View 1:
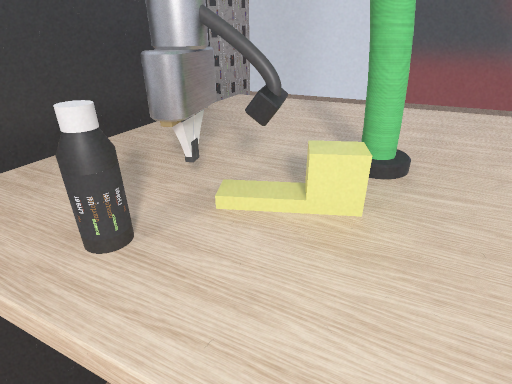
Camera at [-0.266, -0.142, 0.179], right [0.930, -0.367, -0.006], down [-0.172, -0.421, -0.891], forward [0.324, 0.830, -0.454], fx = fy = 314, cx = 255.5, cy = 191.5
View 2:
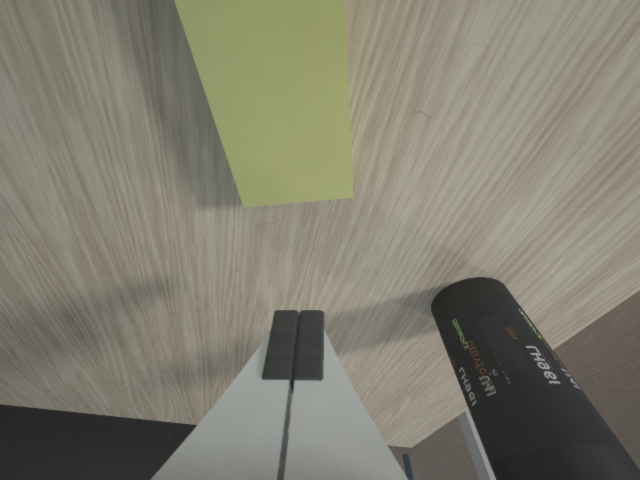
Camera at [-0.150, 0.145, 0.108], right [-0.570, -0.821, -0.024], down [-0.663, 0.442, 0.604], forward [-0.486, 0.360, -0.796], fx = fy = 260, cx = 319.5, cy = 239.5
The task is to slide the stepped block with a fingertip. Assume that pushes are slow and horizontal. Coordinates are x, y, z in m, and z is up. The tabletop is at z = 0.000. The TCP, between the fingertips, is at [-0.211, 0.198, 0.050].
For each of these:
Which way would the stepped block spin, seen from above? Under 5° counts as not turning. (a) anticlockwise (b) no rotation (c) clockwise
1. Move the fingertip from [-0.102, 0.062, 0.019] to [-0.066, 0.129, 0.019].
a
